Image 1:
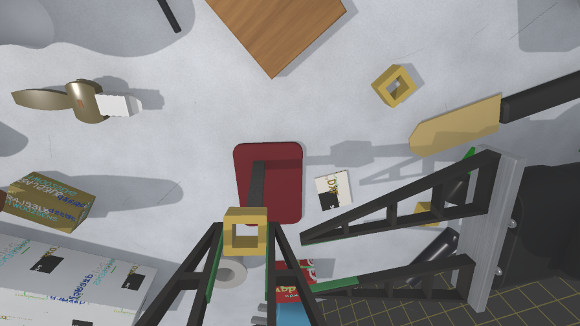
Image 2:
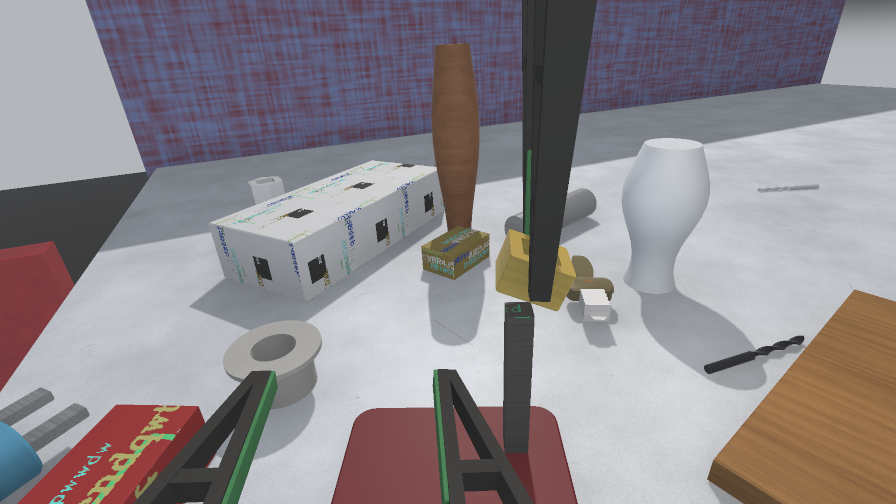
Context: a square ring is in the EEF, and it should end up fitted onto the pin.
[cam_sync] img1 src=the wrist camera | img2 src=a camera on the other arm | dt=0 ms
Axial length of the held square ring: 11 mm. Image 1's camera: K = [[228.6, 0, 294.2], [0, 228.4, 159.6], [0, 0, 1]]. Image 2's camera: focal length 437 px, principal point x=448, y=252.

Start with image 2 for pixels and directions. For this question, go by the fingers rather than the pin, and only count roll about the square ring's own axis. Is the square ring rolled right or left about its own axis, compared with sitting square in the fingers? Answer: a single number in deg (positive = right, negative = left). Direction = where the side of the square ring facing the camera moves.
0
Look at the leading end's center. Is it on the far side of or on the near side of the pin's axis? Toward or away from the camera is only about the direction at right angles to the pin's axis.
Far side
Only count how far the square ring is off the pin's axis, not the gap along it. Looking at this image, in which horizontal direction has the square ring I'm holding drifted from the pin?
To the right.
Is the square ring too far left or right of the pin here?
right
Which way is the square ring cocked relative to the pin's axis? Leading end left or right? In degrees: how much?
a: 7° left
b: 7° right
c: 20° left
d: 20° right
c
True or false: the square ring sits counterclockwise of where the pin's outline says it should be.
False.
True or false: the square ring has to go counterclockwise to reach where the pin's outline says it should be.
True.
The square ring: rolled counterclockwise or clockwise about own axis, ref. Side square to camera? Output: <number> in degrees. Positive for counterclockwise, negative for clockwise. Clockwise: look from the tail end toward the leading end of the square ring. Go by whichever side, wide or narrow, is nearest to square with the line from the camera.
16
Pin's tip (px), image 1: x=253, y=217
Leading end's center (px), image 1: x=247, y=224
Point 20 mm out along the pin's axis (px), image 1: x=250, y=251
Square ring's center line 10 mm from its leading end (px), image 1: x=245, y=234
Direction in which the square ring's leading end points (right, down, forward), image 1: [-0.10, -0.13, 0.99]
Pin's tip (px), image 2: x=519, y=309
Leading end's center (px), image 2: x=524, y=285
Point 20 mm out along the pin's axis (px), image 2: x=521, y=243
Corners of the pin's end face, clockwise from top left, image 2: x=504, y=302, x=530, y=301, x=534, y=316, x=506, y=317
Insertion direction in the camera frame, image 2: [0.05, 0.90, 0.44]
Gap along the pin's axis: 6 mm
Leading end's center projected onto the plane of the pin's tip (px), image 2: x=524, y=304
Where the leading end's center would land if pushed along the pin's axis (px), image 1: x=249, y=215
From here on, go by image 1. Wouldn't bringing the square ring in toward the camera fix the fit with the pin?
No
